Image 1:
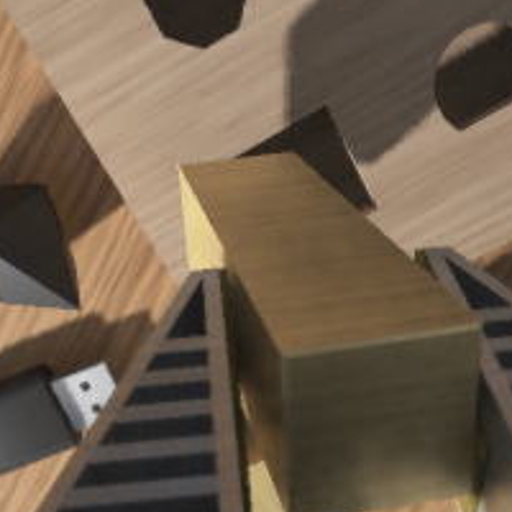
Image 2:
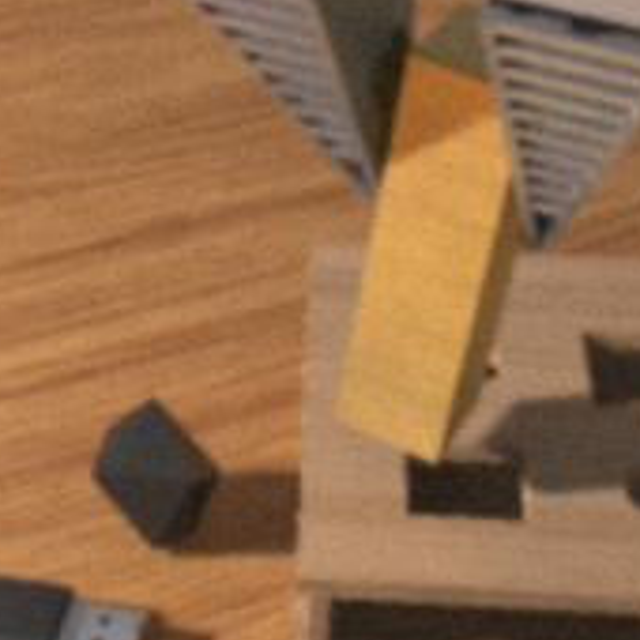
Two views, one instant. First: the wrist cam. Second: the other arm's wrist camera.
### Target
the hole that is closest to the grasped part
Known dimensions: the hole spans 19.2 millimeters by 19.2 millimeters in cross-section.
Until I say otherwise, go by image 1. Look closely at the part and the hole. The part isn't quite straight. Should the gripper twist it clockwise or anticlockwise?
anticlockwise
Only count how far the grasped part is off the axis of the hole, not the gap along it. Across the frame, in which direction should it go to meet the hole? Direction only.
right
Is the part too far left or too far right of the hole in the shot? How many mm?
Left, 11 mm
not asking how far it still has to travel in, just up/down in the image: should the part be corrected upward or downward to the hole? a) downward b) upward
b
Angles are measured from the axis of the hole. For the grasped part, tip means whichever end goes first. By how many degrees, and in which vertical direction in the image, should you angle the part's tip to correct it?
2.2° down
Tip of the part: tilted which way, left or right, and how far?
7.5° to the left
